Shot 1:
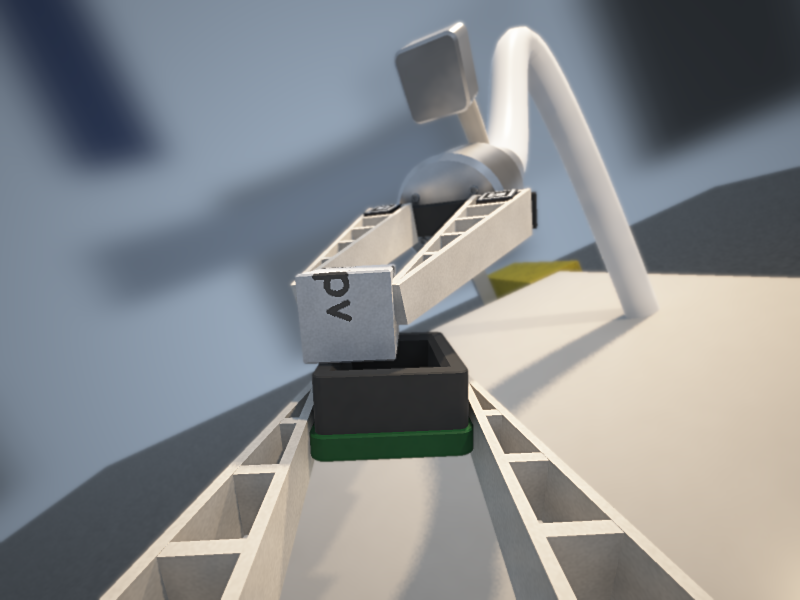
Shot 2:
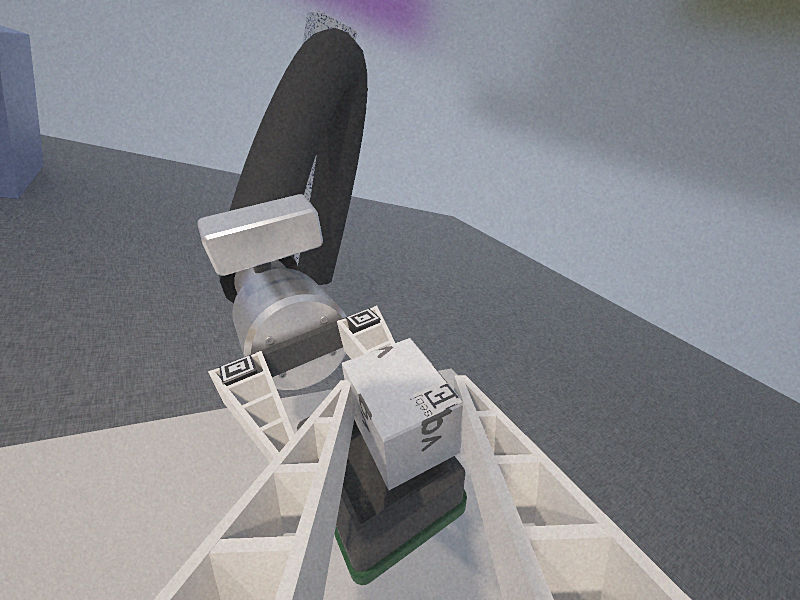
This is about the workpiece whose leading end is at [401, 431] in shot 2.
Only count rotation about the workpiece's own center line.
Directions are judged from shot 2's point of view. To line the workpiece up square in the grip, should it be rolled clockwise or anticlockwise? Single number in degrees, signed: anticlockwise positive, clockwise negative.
-25.8

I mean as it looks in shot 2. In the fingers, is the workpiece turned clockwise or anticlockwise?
Anticlockwise

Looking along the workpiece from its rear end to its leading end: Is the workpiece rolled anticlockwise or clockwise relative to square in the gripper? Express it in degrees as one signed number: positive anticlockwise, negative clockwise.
25.8
